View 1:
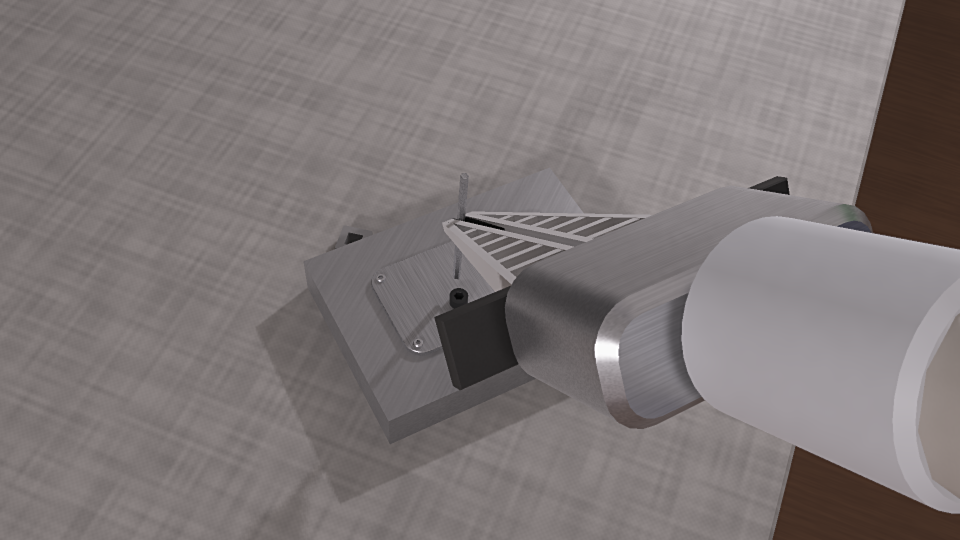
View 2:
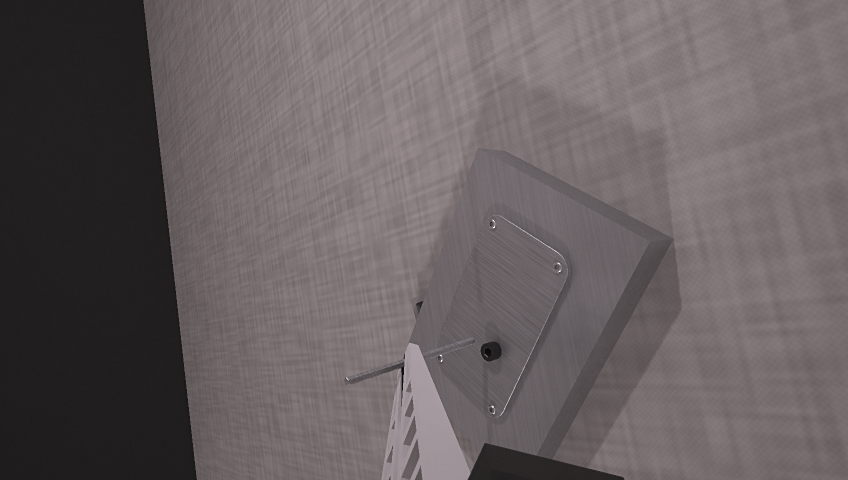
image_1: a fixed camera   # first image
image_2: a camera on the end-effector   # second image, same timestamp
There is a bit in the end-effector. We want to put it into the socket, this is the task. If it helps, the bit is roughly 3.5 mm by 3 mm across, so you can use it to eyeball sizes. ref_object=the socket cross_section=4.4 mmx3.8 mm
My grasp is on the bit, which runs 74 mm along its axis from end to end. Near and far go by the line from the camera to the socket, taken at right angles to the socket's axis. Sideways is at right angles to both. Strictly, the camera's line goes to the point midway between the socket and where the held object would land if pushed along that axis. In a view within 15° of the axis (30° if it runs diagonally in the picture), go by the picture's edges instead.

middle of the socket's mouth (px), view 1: (458, 295)
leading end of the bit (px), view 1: (456, 276)
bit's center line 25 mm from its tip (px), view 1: (458, 245)
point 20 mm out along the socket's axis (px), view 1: (460, 270)
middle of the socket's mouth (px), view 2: (487, 352)
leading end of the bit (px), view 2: (472, 340)
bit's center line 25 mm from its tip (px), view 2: (436, 352)
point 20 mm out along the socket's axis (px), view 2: (458, 361)
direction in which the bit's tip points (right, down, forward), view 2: [0.71, -0.07, 0.70]
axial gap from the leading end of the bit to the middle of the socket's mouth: 4.3 mm
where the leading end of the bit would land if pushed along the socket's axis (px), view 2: (478, 339)
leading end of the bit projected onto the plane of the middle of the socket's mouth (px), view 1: (456, 282)
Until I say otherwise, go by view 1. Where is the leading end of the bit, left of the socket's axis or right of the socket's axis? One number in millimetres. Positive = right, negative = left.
-1.5
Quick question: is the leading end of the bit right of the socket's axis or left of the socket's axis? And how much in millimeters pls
left, 1.5 mm
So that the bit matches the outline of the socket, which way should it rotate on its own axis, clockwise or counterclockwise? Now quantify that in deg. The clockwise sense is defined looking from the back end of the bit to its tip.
Hard to tell from this view: somewhere between 21.0° clockwise and 11.0° counterclockwise. A closer look or another angle would help.
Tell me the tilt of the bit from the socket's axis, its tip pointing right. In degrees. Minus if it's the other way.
-1.3
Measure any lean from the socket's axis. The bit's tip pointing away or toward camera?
away
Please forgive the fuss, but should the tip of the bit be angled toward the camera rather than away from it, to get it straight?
Yes
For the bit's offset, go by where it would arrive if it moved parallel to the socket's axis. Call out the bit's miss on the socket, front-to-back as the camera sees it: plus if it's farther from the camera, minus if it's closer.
+7.6 mm
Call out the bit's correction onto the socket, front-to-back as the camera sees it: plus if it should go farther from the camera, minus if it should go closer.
-7.6 mm
